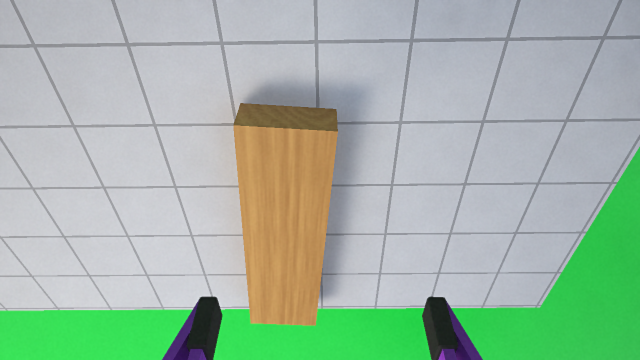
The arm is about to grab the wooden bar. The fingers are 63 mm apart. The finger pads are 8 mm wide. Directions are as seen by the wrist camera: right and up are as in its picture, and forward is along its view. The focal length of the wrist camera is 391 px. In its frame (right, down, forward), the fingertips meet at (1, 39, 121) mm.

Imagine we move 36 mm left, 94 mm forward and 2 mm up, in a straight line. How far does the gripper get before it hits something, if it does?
About 88 mm

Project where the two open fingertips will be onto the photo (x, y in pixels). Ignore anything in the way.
(197, 247) and (312, 247)

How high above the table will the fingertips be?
8 mm
